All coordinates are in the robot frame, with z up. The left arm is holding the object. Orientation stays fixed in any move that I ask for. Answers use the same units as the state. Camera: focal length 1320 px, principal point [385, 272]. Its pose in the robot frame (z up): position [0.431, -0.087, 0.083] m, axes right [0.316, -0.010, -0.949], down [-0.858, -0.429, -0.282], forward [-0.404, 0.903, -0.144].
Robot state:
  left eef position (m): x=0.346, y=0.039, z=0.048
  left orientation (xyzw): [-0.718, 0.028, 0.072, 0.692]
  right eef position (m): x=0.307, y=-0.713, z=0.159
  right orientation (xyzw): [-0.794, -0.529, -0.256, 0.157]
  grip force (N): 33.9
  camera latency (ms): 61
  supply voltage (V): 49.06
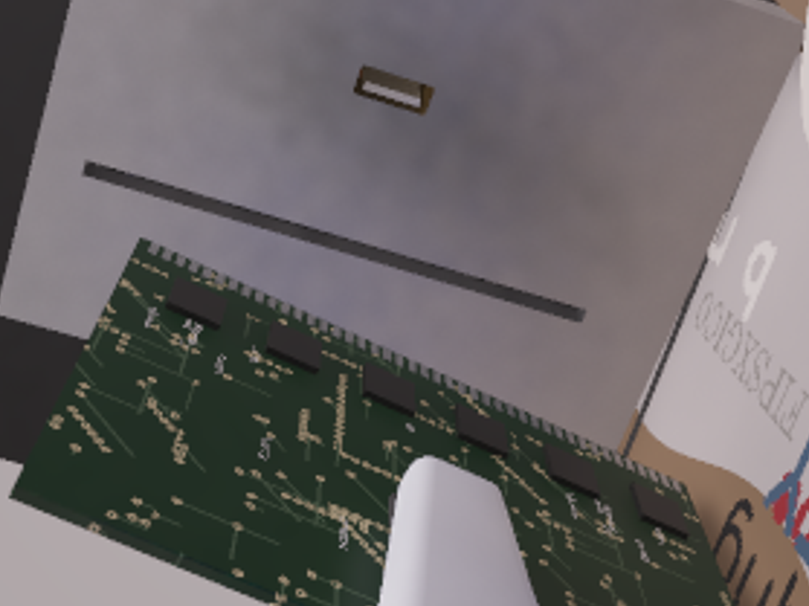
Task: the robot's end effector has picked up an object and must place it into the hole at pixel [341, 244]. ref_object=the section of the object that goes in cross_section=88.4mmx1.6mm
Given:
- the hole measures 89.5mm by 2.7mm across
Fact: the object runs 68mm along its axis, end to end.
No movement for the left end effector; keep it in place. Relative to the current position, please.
x=0.000, y=0.000, z=0.000
